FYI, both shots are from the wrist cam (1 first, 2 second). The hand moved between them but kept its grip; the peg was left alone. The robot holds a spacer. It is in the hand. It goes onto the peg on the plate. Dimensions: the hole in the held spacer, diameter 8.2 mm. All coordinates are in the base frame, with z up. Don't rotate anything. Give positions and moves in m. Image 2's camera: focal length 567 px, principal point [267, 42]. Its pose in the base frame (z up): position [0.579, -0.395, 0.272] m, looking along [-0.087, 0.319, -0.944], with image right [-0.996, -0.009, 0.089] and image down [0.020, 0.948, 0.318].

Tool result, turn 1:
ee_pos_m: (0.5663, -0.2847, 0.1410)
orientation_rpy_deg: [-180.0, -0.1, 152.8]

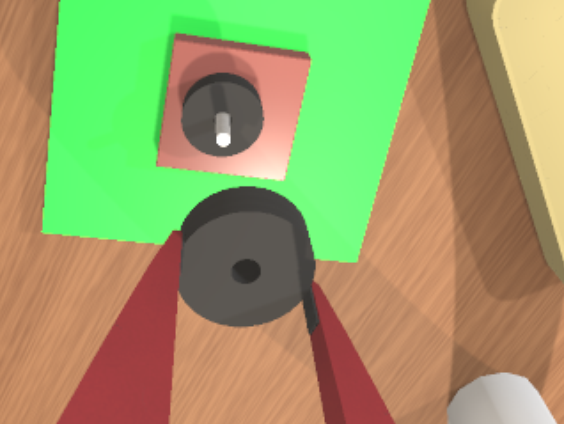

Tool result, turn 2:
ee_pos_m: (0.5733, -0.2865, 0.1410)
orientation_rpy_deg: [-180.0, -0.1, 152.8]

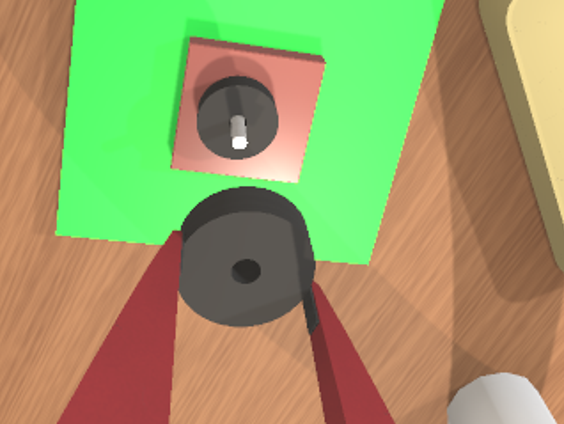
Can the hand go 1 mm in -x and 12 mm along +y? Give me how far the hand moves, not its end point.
(-0.0010, 0.0120, 0.0000)

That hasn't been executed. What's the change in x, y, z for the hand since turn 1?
(0.0070, -0.0018, 0.0000)
